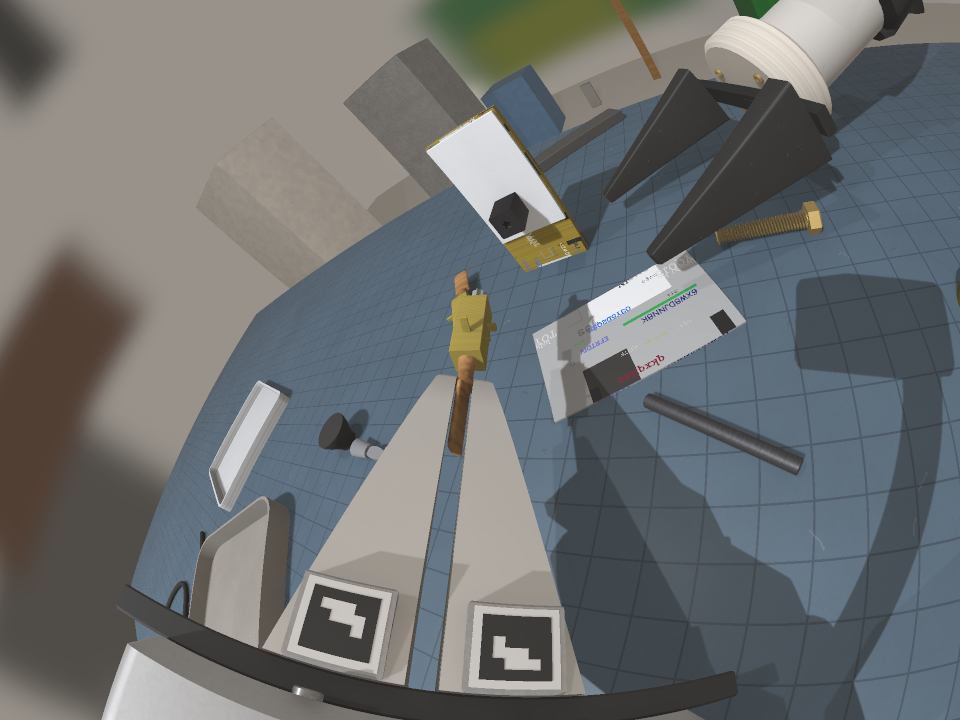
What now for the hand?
Tilt the grasped part's rear end 5° to the left and 3° further from the camera, pivoting on its tip. Roll it 26° anticlockwise, as seen from its rear end. Shift the grasped part 4.2 mm to the right and 3.7 mm further from the camera. Then slide it straight in.
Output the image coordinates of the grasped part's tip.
(478, 291)
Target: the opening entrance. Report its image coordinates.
(506, 224)
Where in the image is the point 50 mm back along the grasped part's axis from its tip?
(461, 404)
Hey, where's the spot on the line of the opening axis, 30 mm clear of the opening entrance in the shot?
(496, 264)
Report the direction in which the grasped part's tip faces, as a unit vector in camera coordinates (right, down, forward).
[0.10, -0.80, 0.60]
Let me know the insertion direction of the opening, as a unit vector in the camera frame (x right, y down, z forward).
[0.20, -0.81, 0.55]
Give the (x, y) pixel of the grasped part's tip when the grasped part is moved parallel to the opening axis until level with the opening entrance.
(500, 216)
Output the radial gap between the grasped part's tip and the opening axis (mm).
5.6 mm
